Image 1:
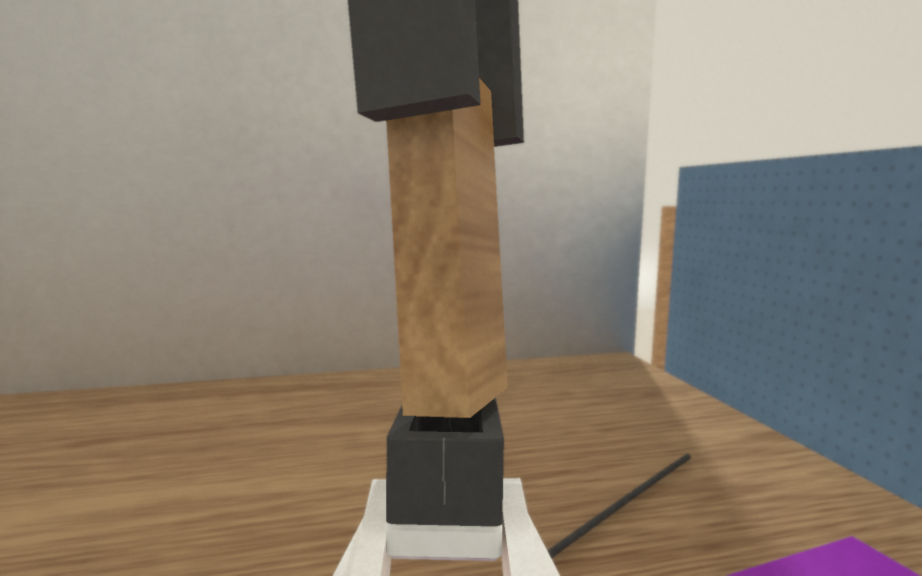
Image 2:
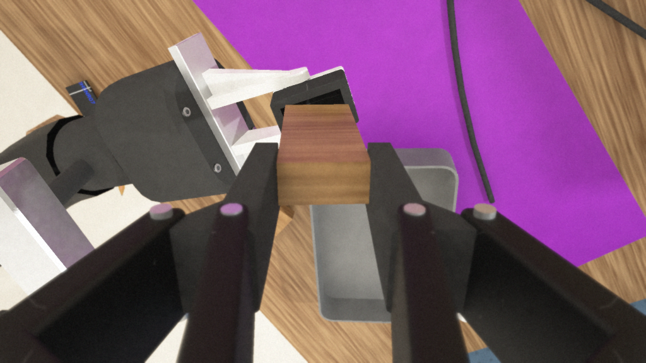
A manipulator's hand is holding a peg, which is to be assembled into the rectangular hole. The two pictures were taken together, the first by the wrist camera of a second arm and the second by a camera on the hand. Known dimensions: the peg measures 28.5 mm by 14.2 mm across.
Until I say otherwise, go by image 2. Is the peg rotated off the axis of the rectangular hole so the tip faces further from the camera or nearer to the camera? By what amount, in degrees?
4.7° further
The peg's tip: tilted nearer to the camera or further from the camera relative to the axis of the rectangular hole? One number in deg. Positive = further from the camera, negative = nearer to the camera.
+4.7
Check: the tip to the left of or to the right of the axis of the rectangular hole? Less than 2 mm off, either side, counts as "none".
none
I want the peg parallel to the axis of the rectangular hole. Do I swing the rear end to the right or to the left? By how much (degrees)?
1.0° left
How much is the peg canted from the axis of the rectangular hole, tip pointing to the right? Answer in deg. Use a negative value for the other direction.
-1.0
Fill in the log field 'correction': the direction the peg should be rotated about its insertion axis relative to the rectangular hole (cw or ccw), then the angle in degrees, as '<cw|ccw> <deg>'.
ccw 18.9
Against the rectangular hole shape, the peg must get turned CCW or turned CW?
CCW
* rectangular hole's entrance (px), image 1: (448, 411)
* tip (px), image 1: (460, 400)
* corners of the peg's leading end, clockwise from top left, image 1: (403, 415), (453, 386), (507, 387), (469, 417)
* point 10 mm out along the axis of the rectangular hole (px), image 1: (449, 366)
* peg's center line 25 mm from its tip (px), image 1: (453, 287)
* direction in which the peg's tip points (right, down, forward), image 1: [0.06, 1.00, 0.00]
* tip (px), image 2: (317, 119)
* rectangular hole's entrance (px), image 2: (314, 113)
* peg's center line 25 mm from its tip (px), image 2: (318, 136)
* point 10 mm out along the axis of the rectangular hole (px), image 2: (315, 120)
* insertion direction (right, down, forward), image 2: [-0.03, -0.48, 0.88]
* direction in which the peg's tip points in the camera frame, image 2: [-0.04, -0.40, 0.91]
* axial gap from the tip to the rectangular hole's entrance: 2.4 mm
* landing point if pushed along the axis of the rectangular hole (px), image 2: (317, 118)
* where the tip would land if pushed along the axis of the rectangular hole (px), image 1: (460, 411)
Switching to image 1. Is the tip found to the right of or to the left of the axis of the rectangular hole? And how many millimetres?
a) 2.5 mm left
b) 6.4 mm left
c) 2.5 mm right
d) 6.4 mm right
c
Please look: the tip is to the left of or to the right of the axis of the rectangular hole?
right
